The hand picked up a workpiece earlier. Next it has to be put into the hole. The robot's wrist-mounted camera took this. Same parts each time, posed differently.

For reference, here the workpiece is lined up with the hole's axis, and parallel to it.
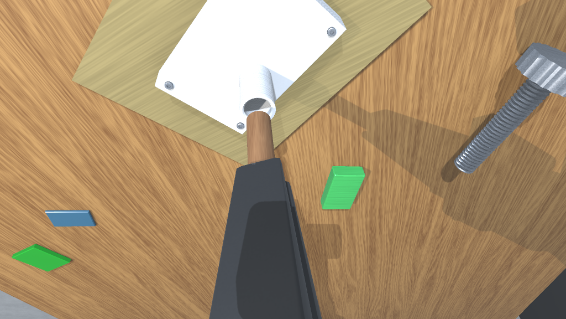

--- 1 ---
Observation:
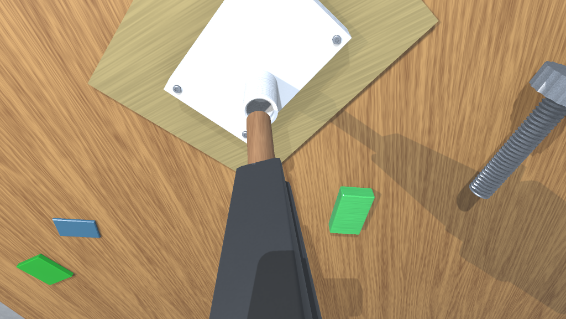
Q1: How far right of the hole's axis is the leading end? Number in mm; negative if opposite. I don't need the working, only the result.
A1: -1
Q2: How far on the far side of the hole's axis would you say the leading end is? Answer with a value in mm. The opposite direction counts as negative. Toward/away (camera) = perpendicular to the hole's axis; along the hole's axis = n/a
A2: 0
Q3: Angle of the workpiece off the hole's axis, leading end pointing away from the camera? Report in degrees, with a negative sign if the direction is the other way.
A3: -7
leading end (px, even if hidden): (258,119)
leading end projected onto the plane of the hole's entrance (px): (258,112)

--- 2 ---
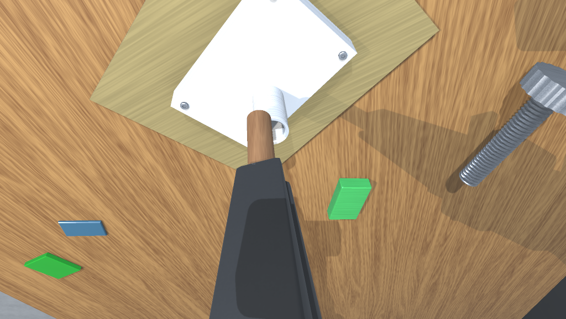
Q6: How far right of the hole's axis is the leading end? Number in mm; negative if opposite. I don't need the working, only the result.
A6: -6
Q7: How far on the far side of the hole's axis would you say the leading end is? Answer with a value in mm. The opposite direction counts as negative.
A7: -12
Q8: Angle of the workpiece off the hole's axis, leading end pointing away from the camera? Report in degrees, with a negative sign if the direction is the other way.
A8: -1
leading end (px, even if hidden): (258,118)
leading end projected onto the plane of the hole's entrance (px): (258,114)

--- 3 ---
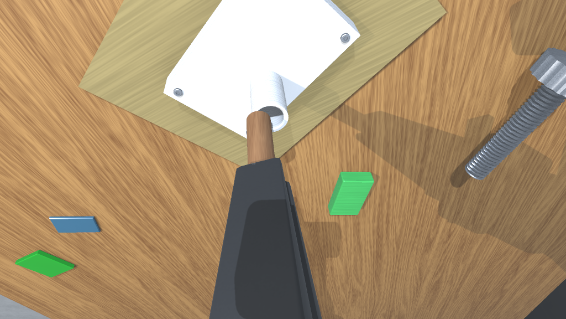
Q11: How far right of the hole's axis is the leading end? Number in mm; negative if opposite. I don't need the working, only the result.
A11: -6
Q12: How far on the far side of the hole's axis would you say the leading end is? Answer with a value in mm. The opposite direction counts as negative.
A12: 0
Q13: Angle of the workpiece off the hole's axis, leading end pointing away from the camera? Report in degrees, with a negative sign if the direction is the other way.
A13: 0
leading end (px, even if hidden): (258,119)
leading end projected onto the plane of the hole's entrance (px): (258,118)

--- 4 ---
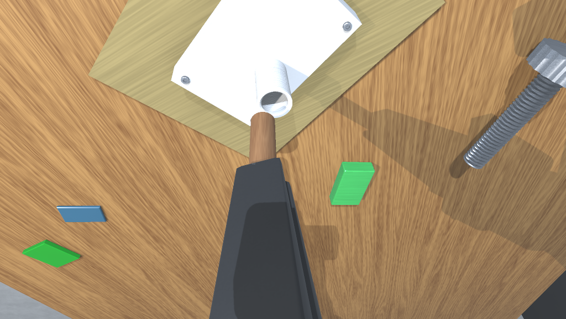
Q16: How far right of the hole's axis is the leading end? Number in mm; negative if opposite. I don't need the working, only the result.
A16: -7
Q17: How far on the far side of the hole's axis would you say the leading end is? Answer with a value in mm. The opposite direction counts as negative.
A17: 1
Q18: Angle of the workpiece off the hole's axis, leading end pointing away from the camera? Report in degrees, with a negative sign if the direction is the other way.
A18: 1
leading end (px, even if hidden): (262,120)
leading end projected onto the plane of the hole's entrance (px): (261,107)

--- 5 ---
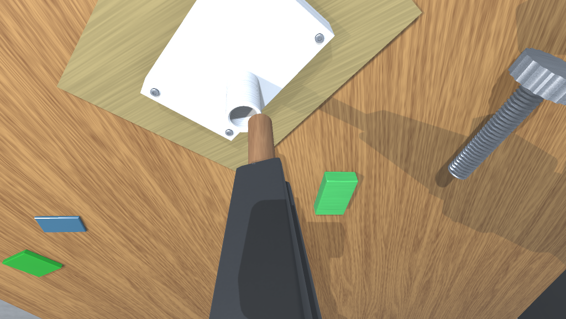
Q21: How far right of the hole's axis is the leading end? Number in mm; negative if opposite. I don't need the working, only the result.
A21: 8
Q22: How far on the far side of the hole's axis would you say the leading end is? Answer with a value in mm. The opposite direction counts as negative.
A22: 1
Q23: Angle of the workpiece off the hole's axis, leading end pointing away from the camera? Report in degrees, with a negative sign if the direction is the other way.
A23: 2
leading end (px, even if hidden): (259,122)
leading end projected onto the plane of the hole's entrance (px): (259,119)

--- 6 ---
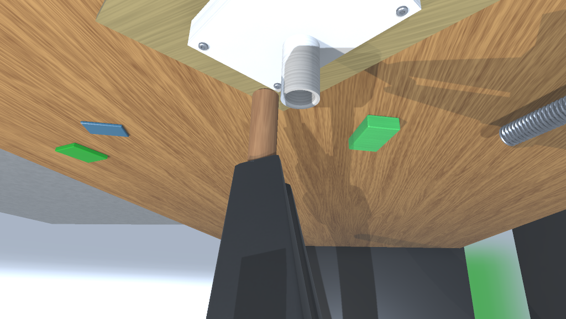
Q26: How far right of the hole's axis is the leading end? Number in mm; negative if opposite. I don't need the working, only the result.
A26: -15
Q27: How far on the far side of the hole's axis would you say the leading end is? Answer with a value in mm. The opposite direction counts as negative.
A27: -3
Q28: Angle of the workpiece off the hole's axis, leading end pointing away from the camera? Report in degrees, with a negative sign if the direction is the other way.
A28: 0
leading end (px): (265,94)
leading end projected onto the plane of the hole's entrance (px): (265,93)
